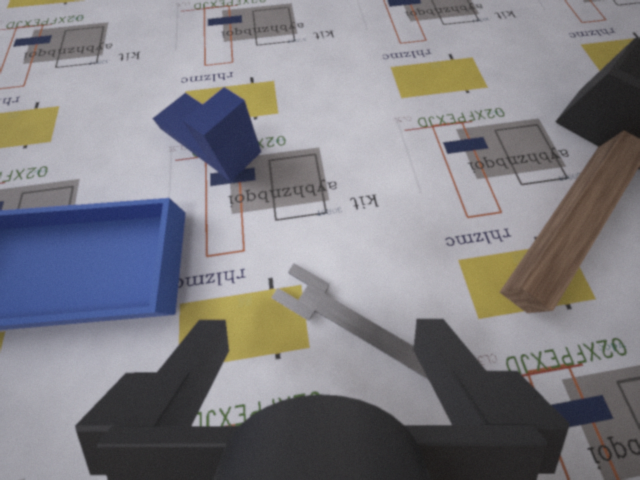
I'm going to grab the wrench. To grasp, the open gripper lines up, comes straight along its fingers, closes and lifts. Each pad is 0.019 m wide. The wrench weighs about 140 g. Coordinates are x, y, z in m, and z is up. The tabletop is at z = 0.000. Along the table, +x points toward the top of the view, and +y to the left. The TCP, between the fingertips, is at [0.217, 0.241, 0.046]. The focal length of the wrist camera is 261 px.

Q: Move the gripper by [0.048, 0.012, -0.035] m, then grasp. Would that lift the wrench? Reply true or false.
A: false

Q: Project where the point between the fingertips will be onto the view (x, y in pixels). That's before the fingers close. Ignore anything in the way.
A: [304, 261]

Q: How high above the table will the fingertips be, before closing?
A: 0.011 m

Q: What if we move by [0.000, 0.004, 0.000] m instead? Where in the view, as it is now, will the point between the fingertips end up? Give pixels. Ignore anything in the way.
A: [313, 333]

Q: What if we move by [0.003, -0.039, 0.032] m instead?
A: [415, 326]

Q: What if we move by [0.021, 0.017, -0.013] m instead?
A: [292, 296]

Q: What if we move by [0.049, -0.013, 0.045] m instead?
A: [352, 210]

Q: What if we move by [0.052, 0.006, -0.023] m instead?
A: [312, 252]
